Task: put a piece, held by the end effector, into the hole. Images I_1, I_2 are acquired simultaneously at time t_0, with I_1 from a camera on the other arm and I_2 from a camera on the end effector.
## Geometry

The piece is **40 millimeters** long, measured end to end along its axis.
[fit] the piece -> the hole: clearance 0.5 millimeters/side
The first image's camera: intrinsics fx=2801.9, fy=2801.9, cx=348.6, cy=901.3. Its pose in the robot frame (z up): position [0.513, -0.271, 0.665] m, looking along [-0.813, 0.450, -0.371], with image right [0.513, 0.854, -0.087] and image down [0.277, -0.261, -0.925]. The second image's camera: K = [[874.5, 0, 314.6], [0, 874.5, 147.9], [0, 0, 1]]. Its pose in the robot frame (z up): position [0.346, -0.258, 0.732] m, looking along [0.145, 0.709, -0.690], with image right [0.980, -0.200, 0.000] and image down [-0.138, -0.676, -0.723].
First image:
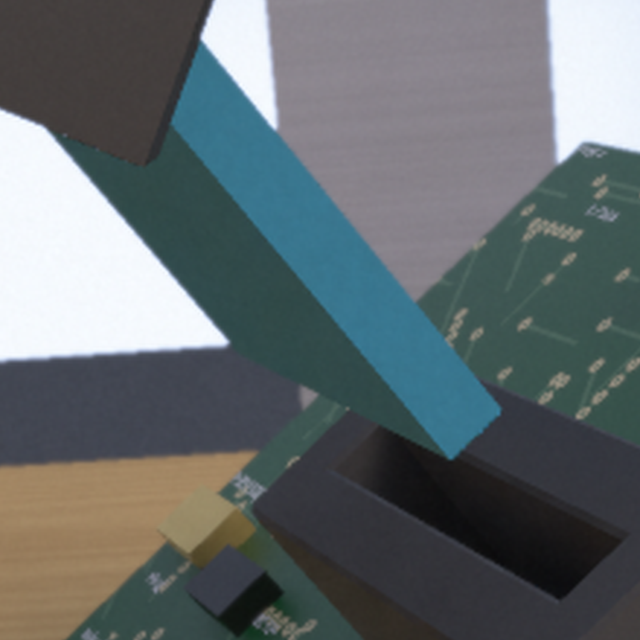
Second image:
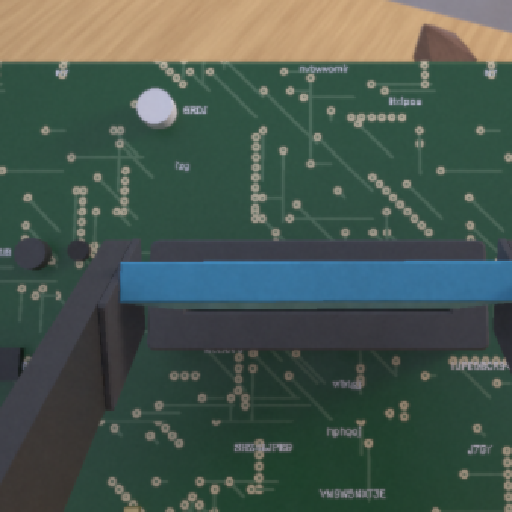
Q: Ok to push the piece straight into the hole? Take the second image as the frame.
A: Yes. It's lined up and straight, so guide it straight in.
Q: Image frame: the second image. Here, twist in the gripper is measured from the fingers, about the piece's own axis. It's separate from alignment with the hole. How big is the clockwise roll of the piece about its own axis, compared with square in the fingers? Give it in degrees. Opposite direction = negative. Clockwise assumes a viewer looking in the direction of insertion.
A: 0
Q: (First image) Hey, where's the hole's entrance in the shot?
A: (461, 498)
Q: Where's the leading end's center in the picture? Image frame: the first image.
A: (358, 381)
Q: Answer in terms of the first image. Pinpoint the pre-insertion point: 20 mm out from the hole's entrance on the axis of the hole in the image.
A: (267, 265)
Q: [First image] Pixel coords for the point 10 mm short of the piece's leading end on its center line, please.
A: (258, 262)
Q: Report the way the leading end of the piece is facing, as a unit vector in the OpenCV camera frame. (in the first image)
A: [0.61, 0.64, 0.46]
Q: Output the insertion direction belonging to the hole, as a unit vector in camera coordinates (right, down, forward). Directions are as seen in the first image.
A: [0.61, 0.64, 0.46]
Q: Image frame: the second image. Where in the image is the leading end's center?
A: (318, 294)
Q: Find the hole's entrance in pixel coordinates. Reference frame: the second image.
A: (318, 294)
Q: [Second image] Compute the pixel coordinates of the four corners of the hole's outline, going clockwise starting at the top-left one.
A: (187, 278), (449, 278), (450, 311), (186, 311)
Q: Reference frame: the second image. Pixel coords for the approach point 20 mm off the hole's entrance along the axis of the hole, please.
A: (318, 290)
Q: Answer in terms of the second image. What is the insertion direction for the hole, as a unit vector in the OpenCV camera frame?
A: [0.00, 0.20, 0.98]
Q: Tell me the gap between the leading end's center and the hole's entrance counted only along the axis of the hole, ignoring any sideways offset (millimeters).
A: 10.5
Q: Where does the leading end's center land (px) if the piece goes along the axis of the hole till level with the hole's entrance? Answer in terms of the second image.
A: (318, 296)
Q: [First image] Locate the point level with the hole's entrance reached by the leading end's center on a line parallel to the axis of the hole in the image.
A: (458, 500)
